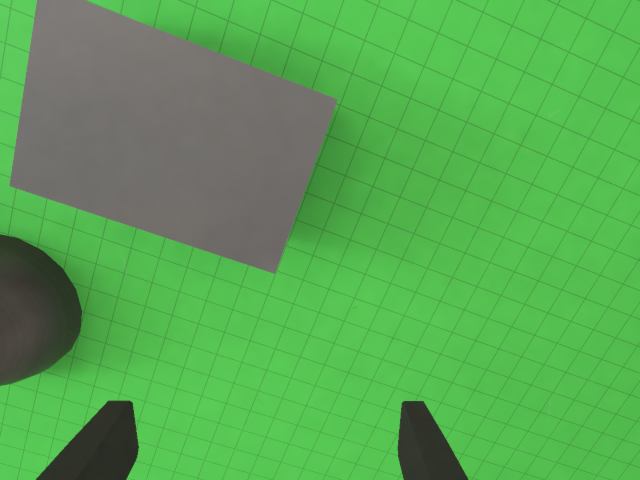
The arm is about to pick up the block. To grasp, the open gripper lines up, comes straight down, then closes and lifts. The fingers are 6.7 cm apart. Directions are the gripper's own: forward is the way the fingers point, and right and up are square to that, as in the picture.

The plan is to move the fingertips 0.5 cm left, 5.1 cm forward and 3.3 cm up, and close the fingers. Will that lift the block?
No

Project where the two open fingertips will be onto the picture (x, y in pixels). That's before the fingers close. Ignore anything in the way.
(172, 242) and (363, 244)

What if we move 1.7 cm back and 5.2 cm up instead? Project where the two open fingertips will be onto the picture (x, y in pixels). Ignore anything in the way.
(60, 251) and (441, 256)

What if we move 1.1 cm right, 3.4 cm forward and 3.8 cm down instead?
(218, 442) and (402, 442)

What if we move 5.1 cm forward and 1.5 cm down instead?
(195, 361) and (369, 362)

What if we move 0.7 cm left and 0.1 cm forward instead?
(109, 422) and (371, 422)

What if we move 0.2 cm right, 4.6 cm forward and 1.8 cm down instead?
(198, 376) and (376, 376)
